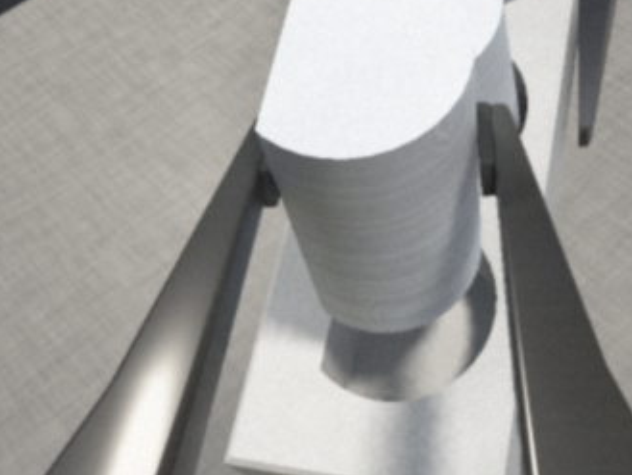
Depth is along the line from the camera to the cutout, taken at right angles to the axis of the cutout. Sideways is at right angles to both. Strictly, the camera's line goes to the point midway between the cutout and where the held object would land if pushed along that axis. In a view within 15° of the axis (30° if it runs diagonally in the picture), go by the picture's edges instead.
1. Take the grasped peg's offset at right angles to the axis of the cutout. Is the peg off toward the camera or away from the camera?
away from the camera
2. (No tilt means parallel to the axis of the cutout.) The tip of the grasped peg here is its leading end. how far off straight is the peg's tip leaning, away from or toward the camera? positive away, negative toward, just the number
-2°
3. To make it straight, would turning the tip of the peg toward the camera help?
No
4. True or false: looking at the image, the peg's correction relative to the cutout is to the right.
False
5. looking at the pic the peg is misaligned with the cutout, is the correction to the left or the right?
to the left
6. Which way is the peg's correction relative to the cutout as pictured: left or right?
Left
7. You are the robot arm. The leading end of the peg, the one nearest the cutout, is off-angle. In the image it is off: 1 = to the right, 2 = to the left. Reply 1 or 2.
2
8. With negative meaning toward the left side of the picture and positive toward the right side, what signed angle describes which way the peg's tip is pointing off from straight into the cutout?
-6°
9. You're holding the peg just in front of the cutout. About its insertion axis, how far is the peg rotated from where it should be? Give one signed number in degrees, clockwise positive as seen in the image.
-2°
